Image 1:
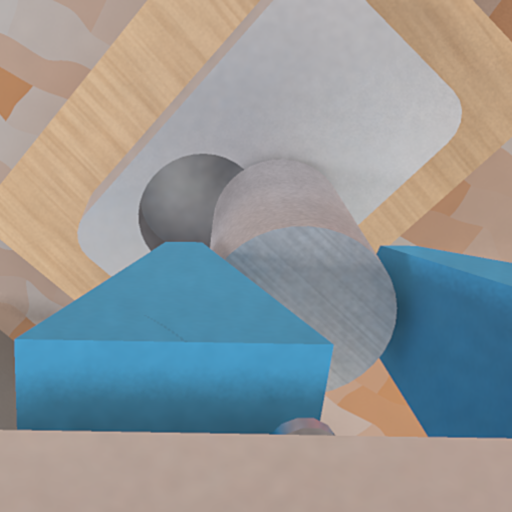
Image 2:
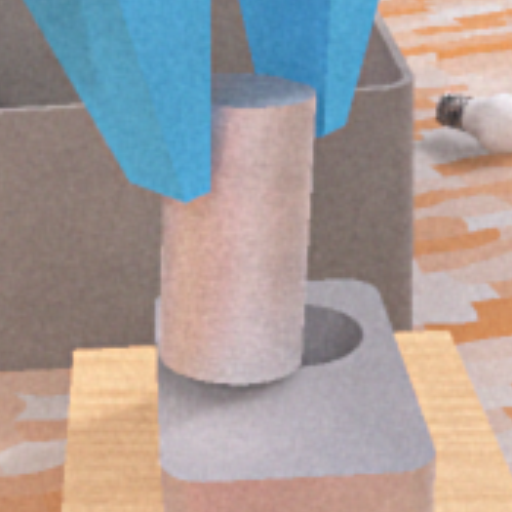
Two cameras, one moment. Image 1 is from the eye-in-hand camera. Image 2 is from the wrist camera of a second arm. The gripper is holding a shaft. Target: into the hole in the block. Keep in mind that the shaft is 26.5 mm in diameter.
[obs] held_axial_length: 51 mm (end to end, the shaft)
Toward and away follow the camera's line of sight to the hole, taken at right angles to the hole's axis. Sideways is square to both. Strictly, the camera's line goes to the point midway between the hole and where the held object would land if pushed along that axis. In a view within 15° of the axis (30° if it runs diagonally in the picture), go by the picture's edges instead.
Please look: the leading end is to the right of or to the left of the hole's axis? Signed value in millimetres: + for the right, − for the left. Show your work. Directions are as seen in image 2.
Leading end at [230, 354], hole at [293, 334]
Gap along the axis ≈ 1.6 mm
Pushed straight in, it lands at [230, 362]
Its miss has a component of 63.5 px to the left
Scale that way ≈ 5.3 px/mm
Offset = 63.5 / 5.3 = 12.0 mm
Answer: -12.0
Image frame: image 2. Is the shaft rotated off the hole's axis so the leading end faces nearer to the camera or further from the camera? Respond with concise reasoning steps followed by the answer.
Leading end at [230, 354]
50 mm back along its center line: [240, 93]
If it were straight, that would be at [218, 100]
The difference has a component of 6.7 px further from the camera
At about 1.76 px/mm, that's 6.7 / 1.76 = 3.8 mm
Its rear end leans asin(3.8 / 50) = 4° that way, so its leading end points nearer to the camera
Answer: nearer
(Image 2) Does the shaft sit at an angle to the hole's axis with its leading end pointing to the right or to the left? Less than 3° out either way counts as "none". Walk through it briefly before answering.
Leading end at [230, 354]
50 mm back along its center line: [240, 93]
If it were straight, that would be at [218, 100]
The difference has a component of 21.8 px to the right
At about 5.71 px/mm, that's 21.8 / 5.71 = 3.8 mm
Its rear end leans asin(3.8 / 50) = 4° that way, so its leading end points to the left
Answer: left
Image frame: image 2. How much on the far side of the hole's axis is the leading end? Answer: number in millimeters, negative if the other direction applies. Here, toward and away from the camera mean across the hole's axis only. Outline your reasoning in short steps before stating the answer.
Image 2: leading end at [230, 354], hole at [293, 334]
Image 1: leading end at [276, 221], hole at [199, 215]
Let g be the gap along the axis, d the offset away from image 2's camera, and s the offset to the right in image 2
s ≈ -12.0 mm
In image 2 it looks -3.6 mm out along the axis: 0.89 g + 0.45 d + 0.01 s = -3.6
In image 1 it looks 15.3 mm across the axis (right is positive): -0.87 d - 0.49 s = 15.3
Solving: g = 1.6 mm, d = -10.8 mm
Answer: -10.8
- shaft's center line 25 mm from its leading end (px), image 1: [284, 258]
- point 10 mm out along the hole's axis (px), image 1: [202, 228]
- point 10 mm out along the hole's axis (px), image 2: [291, 287]
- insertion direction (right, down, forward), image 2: [0.08, 0.93, 0.36]
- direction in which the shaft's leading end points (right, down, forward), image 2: [-0.01, 0.96, 0.30]
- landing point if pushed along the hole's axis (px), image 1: [275, 219]
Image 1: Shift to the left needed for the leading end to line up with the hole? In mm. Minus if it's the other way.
14.1
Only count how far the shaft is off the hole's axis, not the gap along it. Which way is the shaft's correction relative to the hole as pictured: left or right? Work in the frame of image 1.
Left
